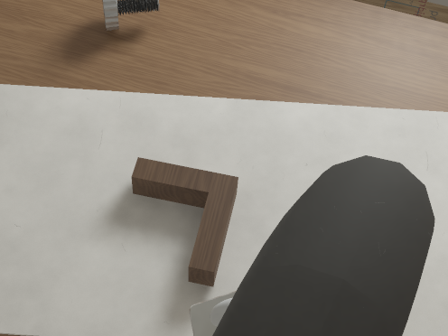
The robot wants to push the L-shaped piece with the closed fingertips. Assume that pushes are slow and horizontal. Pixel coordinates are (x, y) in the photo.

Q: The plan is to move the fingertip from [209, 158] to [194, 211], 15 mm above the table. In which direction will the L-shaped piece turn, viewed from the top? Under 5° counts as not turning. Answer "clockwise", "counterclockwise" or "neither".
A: neither
